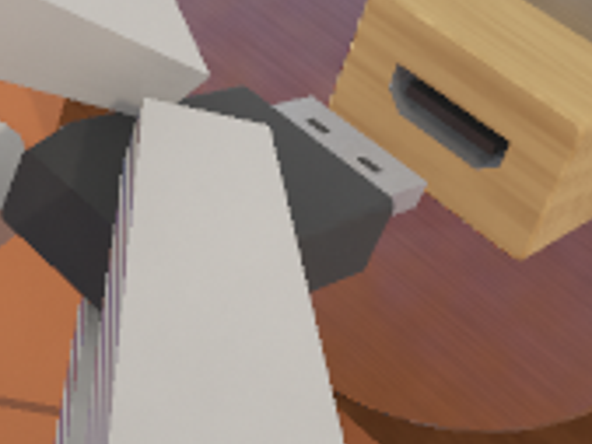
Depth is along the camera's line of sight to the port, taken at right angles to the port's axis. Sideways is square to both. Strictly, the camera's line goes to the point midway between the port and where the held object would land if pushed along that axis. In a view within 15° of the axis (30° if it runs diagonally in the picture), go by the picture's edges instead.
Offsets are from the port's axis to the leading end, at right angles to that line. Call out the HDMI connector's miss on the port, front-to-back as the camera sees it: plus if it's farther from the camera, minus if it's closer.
-2.1 mm

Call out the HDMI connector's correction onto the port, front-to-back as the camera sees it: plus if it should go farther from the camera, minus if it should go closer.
+2.1 mm

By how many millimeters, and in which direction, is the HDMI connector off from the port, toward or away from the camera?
2.1 mm toward the camera

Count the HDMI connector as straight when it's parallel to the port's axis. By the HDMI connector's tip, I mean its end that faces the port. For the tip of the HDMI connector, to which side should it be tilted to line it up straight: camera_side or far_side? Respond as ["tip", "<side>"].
["tip", "camera_side"]

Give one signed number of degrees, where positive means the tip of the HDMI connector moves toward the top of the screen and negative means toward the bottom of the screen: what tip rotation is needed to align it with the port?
4

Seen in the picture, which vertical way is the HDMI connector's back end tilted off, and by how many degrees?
Up, 4°
